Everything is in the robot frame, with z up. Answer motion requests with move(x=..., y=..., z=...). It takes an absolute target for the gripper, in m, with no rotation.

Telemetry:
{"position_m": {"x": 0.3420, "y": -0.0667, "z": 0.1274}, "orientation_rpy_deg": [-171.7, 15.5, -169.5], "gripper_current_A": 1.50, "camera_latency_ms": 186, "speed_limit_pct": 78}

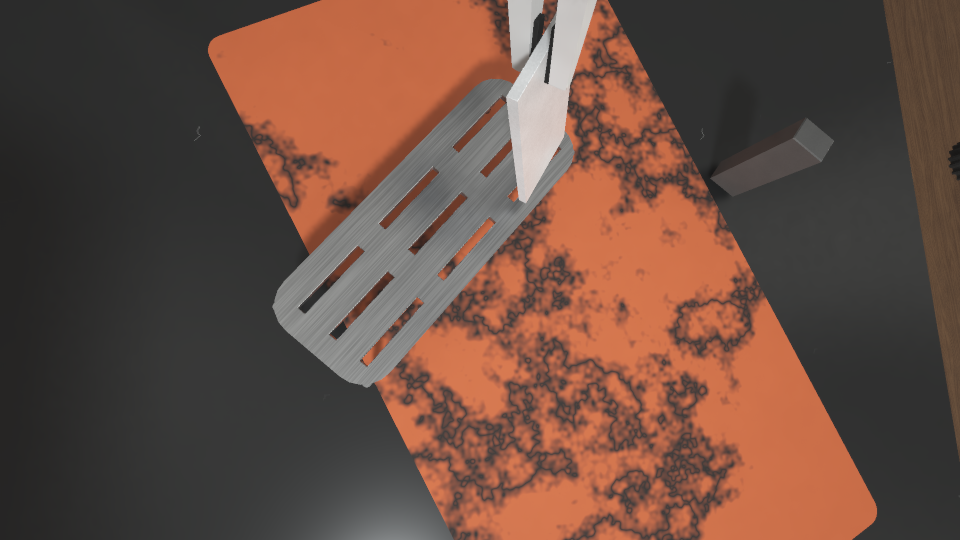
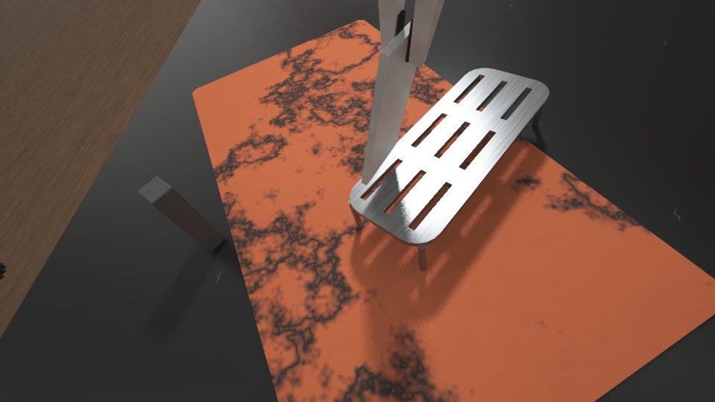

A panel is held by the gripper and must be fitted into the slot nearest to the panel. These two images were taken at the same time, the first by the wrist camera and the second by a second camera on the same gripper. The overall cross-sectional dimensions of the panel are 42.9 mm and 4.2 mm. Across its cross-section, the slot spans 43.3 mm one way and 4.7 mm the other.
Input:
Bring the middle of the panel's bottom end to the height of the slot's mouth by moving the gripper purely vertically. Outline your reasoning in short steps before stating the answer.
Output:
Now at {"x": 0.3420, "y": -0.0667, "z": 0.1274}
Move by {"x": 0.0000, "y": 0.0000, "z": -0.0137}
x: 0.3420 + 0.0000 = 0.3420
y: -0.0667 + 0.0000 = -0.0667
z: 0.1274 - 0.0137 = 0.1137
Final answer: move(x=0.3420, y=-0.0667, z=0.1137)
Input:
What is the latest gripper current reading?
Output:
1.50 A
